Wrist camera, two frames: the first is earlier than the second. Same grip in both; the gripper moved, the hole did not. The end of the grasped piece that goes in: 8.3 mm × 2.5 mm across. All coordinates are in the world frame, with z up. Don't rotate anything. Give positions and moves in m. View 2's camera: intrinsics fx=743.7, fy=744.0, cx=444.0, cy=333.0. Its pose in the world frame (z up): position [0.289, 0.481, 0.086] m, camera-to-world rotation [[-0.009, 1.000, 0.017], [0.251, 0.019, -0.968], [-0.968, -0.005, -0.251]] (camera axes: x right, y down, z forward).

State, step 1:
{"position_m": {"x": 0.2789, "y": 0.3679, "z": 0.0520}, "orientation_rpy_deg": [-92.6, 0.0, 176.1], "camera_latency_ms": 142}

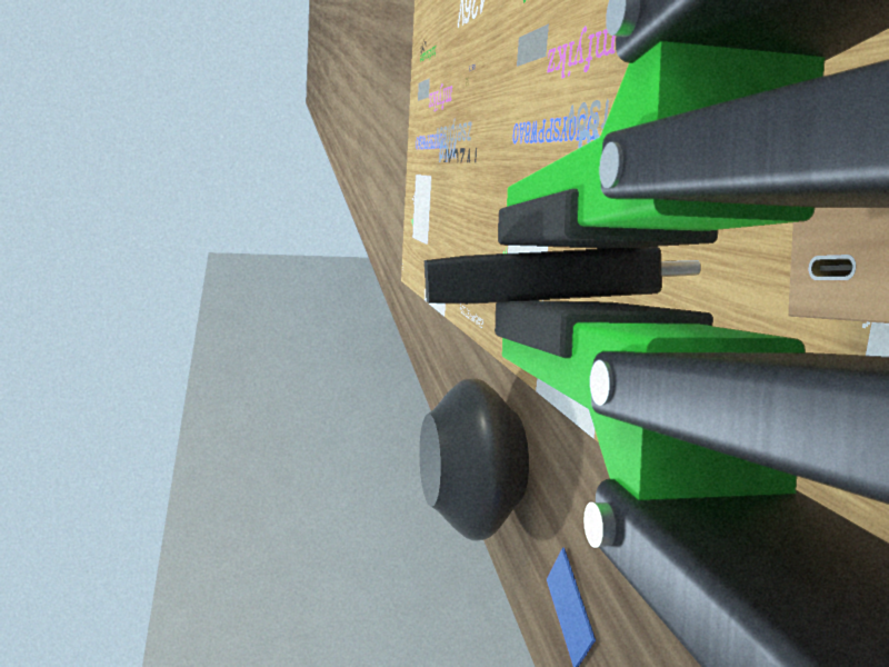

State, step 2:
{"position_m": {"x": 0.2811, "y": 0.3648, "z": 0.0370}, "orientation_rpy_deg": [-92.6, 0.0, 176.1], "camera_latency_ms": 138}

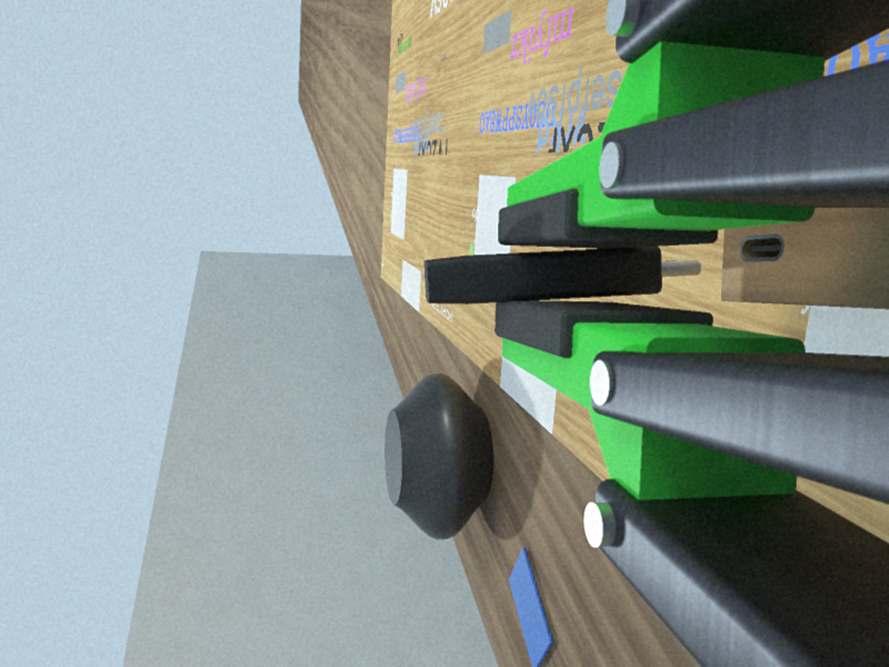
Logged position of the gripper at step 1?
{"x": 0.2789, "y": 0.3679, "z": 0.0520}
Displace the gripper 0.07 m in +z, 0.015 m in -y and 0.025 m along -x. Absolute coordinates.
{"x": 0.2561, "y": 0.3498, "z": 0.1070}
